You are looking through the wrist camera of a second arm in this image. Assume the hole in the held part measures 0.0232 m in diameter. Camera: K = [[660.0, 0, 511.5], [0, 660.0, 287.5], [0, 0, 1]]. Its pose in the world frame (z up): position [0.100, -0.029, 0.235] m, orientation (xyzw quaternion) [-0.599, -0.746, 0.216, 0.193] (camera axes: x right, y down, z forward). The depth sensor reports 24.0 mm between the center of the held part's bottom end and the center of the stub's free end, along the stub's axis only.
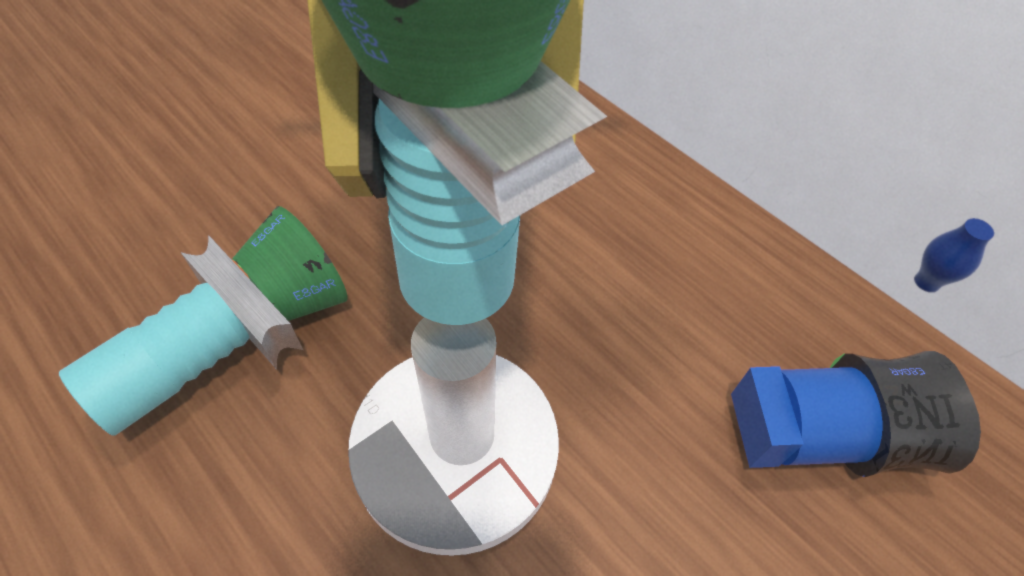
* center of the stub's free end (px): (453, 342)
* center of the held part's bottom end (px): (456, 276)
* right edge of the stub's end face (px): (496, 338)
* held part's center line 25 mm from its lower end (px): (454, 206)
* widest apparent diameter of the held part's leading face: 115 px
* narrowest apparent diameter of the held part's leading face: 94 px
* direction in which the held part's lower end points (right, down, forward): [-0.05, 0.55, 0.83]
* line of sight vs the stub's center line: 29°
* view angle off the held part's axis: 35°
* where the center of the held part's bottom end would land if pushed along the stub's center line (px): (460, 327)
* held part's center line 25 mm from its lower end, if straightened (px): (452, 206)

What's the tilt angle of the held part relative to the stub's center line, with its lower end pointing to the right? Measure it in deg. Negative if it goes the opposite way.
-1

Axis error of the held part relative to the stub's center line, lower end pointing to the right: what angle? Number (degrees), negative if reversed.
-1

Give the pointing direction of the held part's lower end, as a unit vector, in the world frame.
[0.01, -0.02, -1.00]

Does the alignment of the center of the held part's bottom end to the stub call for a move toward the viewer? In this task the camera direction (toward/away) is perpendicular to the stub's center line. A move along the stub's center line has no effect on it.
yes

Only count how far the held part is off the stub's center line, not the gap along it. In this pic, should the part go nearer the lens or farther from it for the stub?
Nearer

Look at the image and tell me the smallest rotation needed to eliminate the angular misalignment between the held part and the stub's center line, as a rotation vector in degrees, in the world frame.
[1, 0, 0]

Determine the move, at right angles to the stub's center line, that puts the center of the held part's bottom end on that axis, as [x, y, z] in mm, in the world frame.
[4.8, -0.6, 0.0]

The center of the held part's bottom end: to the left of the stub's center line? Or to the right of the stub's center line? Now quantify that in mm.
2 mm right

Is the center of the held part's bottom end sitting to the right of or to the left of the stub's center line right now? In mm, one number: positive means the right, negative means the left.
+2
